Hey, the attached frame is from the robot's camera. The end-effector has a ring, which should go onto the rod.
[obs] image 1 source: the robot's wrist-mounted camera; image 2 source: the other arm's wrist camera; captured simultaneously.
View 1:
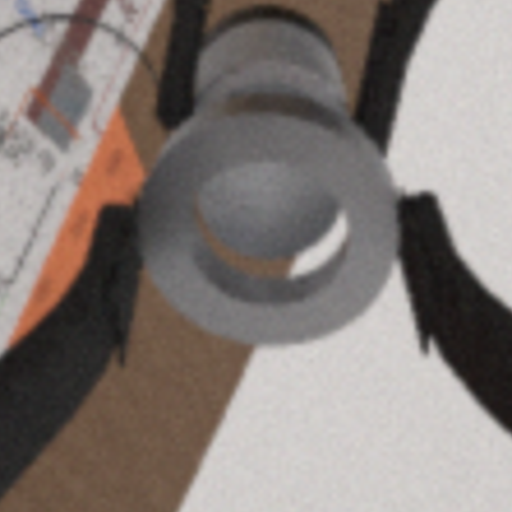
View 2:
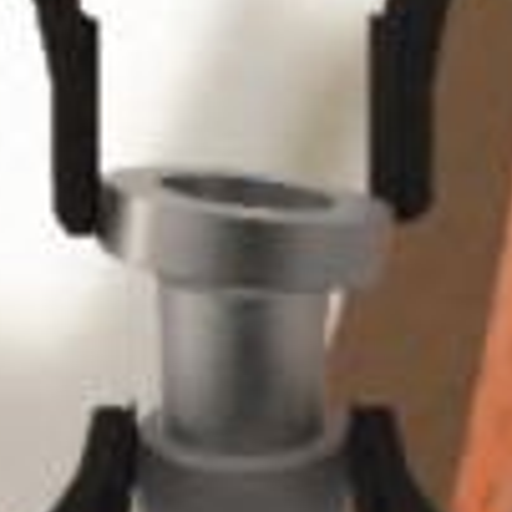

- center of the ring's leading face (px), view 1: (272, 210)
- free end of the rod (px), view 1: (270, 196)
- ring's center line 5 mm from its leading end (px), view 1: (268, 225)
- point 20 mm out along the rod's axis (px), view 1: (273, 263)
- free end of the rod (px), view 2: (243, 275)
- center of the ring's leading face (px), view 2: (240, 255)
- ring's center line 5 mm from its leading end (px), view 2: (245, 216)
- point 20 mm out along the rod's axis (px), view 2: (243, 115)
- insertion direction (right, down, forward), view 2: [0.00, 1.00, 0.09]
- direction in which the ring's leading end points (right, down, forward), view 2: [-0.12, 0.99, 0.07]
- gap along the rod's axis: 2.3 mm
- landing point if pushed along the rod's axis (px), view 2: (240, 273)
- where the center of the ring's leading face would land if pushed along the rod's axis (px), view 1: (271, 203)
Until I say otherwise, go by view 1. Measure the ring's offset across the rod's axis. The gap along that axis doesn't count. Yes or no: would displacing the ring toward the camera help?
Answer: Yes
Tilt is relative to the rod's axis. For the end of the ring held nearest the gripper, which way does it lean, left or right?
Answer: left
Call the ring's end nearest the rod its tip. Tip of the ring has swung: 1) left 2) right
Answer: 2
